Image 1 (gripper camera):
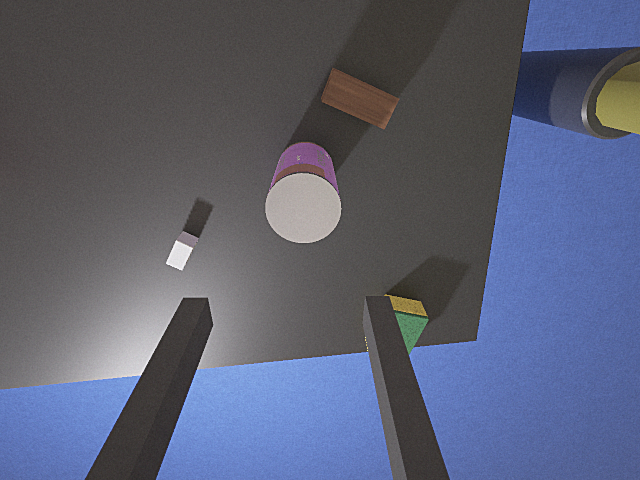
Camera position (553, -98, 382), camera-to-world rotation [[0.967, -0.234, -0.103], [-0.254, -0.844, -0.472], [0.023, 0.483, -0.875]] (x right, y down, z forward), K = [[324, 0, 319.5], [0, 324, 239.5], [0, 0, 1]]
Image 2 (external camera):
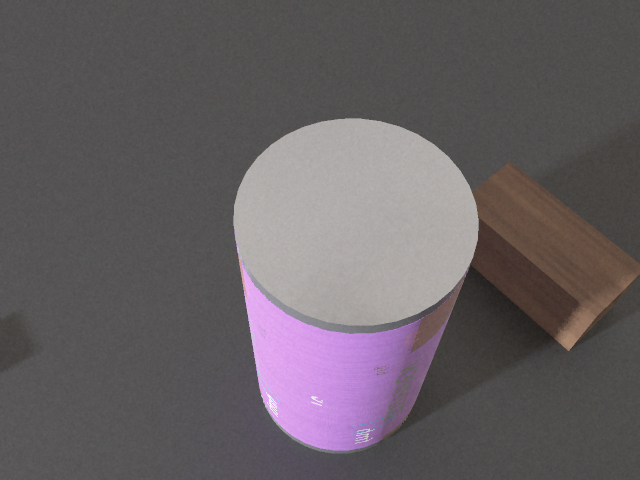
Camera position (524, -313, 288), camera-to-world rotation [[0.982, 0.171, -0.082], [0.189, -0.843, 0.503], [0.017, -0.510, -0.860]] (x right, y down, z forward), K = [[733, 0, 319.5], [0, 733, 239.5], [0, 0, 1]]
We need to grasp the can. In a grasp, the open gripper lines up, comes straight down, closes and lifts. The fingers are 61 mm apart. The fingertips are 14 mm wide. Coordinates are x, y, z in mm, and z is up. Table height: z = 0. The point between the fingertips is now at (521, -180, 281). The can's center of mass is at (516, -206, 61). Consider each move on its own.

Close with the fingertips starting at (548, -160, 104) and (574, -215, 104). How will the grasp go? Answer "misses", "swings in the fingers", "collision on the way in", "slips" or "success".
misses

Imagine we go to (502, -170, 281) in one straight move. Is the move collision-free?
Yes.

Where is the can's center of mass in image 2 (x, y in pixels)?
(345, 310)

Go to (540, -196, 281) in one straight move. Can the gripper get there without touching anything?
Yes.

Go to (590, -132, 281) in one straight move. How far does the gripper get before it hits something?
All the way
